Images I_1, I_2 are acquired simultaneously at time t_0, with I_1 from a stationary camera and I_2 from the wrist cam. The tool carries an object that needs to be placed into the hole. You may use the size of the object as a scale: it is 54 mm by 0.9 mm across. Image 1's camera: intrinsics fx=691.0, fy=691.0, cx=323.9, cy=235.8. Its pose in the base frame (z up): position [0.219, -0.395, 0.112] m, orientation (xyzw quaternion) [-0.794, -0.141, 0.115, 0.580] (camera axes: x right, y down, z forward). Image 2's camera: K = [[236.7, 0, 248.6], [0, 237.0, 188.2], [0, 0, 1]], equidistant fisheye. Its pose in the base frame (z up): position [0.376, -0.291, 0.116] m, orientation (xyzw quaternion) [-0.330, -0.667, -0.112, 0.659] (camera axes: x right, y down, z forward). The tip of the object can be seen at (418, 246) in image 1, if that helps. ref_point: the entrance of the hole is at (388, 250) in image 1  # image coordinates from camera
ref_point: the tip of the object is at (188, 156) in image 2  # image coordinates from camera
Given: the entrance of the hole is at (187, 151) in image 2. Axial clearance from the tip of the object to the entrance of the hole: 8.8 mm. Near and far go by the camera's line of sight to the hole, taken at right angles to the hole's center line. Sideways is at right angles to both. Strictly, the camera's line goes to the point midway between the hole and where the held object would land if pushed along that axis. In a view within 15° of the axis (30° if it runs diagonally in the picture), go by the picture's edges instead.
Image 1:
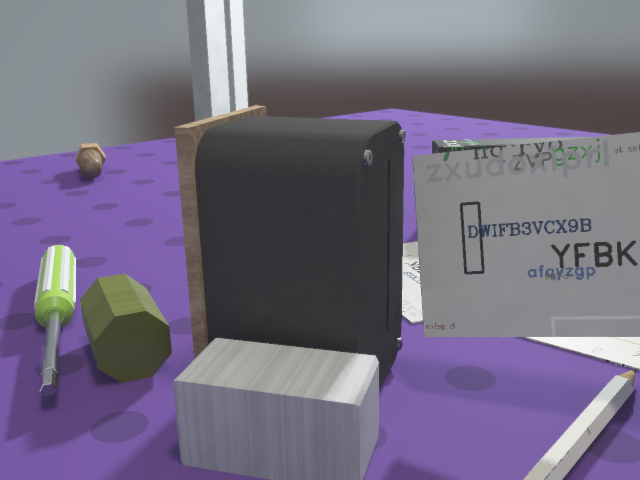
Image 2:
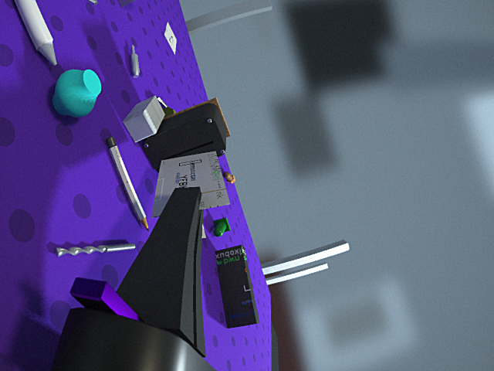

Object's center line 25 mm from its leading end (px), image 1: (503, 242)
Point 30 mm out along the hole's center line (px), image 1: (489, 260)
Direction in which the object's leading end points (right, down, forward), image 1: [-0.92, 0.06, 0.39]
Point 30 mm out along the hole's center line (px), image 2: (182, 166)
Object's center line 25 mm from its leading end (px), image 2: (188, 167)
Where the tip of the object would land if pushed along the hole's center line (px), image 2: (189, 151)
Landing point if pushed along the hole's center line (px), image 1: (389, 243)

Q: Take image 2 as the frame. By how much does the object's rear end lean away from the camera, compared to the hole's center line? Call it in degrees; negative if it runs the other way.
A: -6

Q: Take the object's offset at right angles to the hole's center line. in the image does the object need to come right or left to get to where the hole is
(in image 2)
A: left

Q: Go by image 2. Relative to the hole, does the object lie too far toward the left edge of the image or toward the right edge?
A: It lies too far toward the right edge.

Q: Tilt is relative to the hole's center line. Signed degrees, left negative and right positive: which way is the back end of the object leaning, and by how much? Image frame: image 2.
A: +7°

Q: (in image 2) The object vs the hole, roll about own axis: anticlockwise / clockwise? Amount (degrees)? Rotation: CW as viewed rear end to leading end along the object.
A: 15 deg clockwise

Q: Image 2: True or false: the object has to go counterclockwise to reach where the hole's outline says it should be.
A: True.
